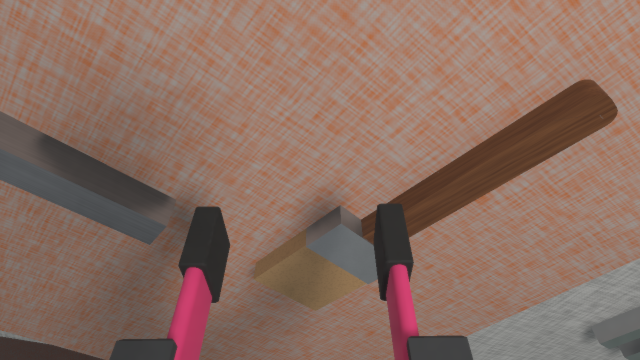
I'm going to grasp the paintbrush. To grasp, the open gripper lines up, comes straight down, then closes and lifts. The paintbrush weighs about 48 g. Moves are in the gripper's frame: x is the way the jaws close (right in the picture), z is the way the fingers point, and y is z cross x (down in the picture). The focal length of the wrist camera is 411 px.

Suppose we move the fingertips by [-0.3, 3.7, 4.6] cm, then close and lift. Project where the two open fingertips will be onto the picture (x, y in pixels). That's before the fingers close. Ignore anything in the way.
[248, 206] and [355, 204]

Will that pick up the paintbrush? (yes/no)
no

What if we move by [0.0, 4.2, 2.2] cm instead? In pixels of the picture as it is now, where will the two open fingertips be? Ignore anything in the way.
[249, 249] and [364, 248]

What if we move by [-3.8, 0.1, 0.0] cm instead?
[124, 229] and [271, 227]

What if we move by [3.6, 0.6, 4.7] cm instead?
[323, 157] and [443, 155]

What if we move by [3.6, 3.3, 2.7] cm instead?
[324, 229] and [441, 227]
